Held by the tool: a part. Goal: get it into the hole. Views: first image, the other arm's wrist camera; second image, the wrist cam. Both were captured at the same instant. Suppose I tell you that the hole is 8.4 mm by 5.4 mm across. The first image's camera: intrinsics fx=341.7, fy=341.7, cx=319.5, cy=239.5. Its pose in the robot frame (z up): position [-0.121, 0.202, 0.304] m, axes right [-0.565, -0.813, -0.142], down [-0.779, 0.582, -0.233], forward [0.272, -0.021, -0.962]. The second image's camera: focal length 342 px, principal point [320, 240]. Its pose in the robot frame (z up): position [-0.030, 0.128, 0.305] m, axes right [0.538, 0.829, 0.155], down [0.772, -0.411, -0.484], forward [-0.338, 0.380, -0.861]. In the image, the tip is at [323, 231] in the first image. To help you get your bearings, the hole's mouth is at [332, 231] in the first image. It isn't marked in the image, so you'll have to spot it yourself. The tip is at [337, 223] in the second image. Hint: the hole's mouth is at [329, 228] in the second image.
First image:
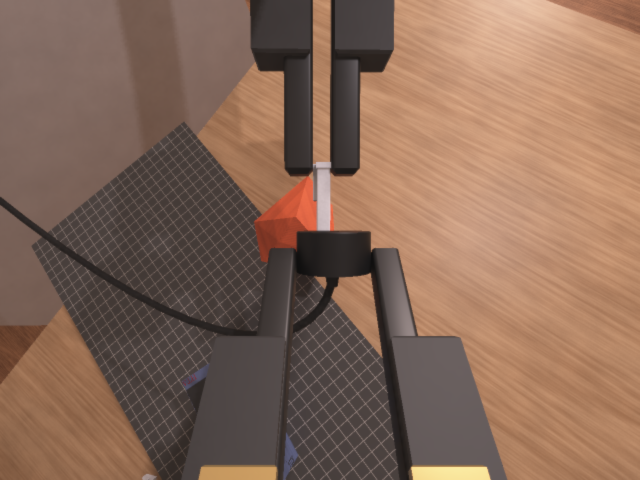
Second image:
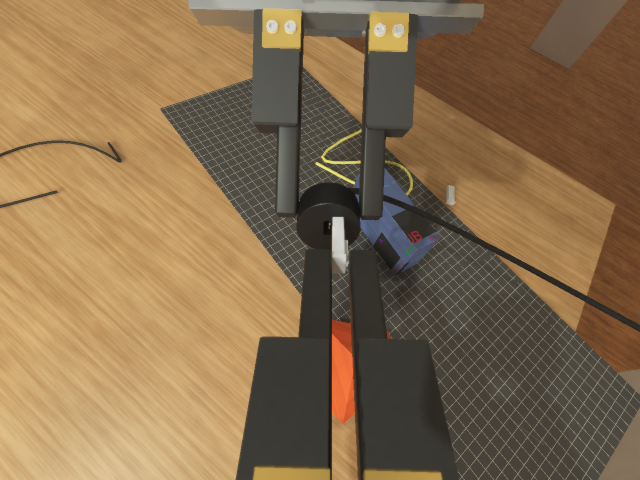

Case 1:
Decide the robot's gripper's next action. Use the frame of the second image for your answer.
Move the part 0.0038 m left and 0.0030 m farther from the camera. Then slide it straight in.

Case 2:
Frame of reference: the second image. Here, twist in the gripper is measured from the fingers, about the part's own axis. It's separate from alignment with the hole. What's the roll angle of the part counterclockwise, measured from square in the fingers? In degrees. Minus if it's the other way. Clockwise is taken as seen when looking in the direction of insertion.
0
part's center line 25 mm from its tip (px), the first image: [323, 165]
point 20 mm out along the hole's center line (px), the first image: [332, 180]
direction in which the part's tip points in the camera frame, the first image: [0.00, 1.00, 0.06]
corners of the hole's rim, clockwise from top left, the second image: [323, 221], [335, 221], [334, 235], [323, 234]
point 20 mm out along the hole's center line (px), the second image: [329, 260]
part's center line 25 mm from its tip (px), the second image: [338, 264]
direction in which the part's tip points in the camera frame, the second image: [0.03, -0.69, 0.72]
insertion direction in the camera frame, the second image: [0.03, -0.69, 0.72]
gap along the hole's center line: 0.0001 m
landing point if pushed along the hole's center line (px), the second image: [337, 223]
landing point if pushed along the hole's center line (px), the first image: [323, 231]
